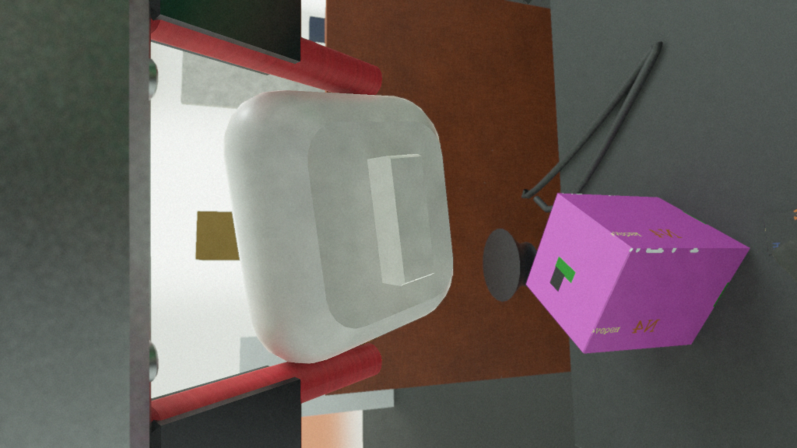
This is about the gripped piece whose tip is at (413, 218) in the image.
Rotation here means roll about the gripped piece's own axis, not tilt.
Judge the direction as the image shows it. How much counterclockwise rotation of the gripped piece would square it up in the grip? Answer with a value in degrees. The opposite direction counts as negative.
-9
